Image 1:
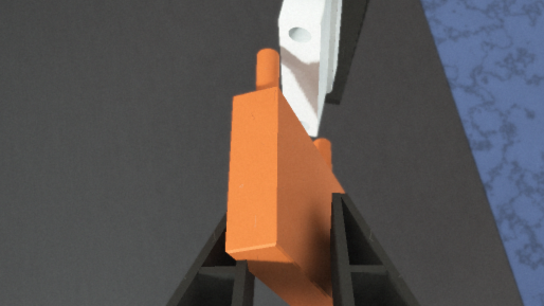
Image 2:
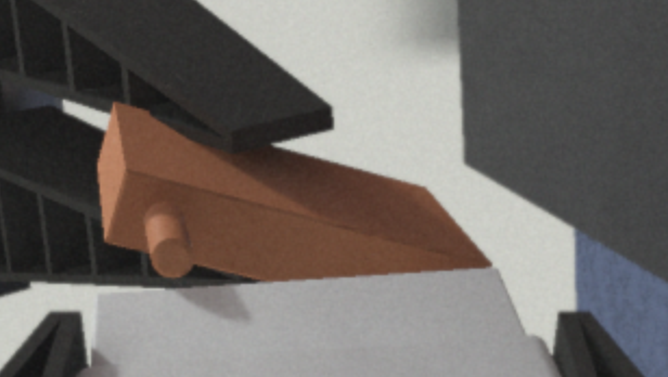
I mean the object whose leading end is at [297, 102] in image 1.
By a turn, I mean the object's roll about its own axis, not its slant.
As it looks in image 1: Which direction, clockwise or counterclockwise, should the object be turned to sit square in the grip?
Clockwise
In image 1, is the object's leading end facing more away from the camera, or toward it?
Away
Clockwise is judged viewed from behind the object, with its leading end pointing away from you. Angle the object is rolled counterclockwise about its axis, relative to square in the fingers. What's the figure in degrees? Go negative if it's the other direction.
20.6
